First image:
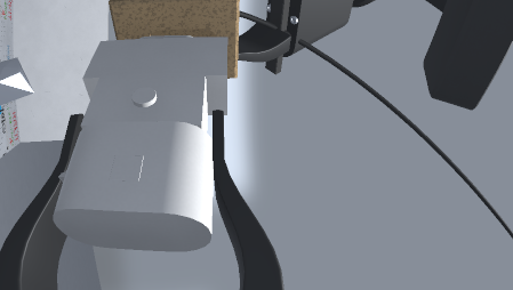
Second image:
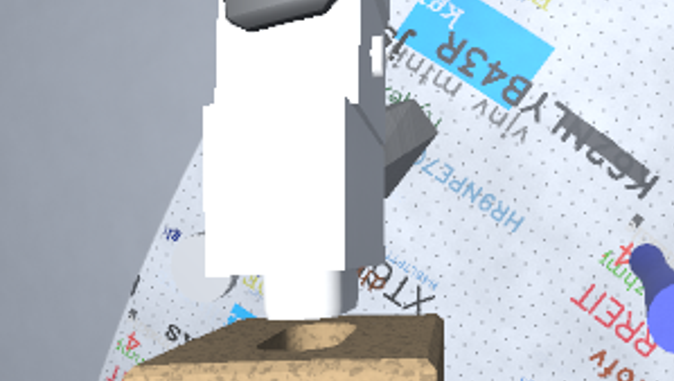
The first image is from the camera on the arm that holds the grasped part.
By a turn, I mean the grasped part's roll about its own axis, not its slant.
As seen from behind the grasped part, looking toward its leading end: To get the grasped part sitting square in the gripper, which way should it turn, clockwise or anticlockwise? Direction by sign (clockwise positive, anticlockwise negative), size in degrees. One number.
0
